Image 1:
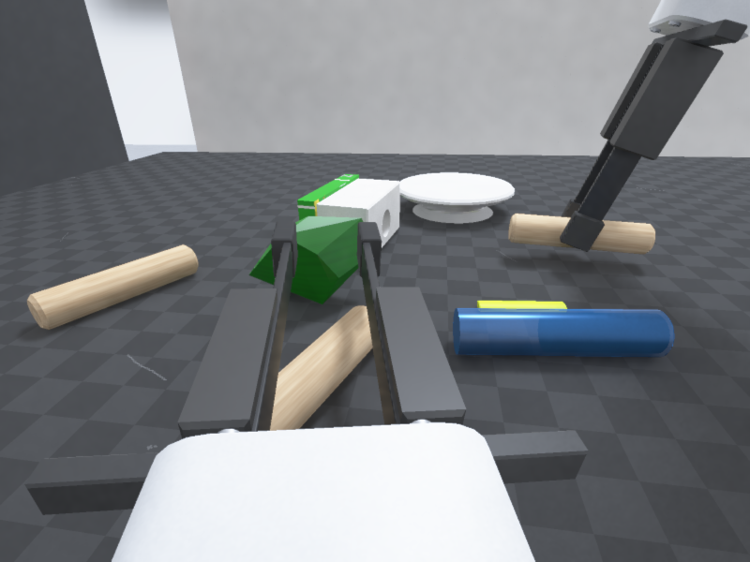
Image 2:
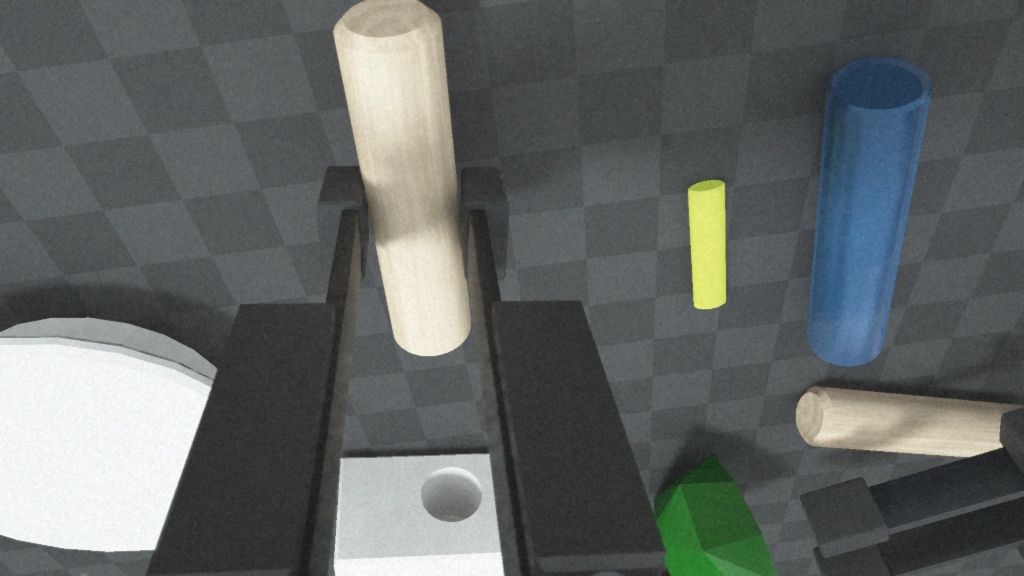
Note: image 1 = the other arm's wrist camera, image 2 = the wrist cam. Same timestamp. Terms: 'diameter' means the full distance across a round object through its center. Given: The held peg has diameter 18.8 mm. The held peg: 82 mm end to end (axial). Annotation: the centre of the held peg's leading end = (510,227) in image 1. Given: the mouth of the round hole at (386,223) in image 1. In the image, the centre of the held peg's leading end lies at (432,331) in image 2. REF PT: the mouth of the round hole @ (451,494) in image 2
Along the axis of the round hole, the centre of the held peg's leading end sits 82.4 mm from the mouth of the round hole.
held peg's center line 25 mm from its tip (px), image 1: (551,231)
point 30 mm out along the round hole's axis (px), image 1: (428,227)
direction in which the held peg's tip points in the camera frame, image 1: [-0.98, -0.11, 0.19]
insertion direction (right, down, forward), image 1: [-0.95, -0.13, 0.29]
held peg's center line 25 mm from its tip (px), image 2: (421,256)
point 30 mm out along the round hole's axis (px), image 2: (454,441)
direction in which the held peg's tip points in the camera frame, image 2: [0.03, 0.70, 0.71]
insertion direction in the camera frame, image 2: [-0.08, 0.69, 0.72]
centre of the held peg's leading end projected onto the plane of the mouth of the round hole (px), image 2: (430,501)
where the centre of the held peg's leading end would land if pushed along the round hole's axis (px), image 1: (389,217)
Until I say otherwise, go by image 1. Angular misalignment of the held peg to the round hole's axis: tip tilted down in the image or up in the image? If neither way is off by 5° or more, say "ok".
ok
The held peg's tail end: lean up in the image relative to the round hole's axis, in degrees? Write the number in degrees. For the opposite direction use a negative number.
0
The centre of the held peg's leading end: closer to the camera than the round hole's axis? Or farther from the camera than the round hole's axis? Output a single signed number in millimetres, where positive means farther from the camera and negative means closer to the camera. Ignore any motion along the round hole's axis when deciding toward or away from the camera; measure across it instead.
+5.4
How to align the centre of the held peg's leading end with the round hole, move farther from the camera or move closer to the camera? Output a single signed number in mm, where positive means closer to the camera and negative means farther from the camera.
+5.4
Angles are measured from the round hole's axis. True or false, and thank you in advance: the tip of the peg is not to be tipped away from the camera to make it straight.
False
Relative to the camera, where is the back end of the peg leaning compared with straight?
Away from the camera
